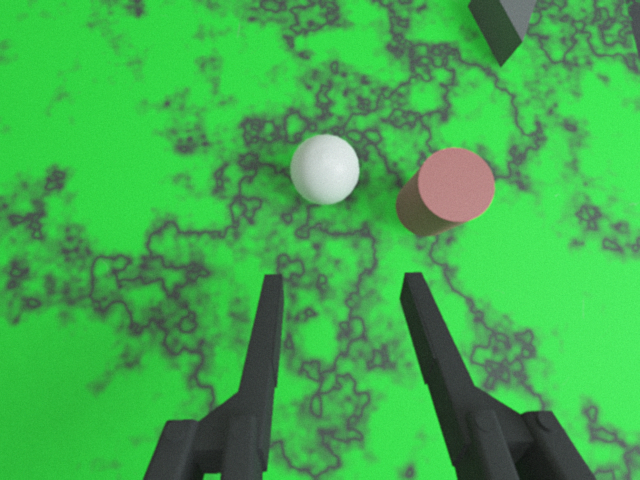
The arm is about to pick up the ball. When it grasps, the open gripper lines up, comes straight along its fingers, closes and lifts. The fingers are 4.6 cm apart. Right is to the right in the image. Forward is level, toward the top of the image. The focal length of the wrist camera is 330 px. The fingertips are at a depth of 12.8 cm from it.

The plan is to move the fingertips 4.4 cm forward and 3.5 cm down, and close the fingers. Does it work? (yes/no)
no
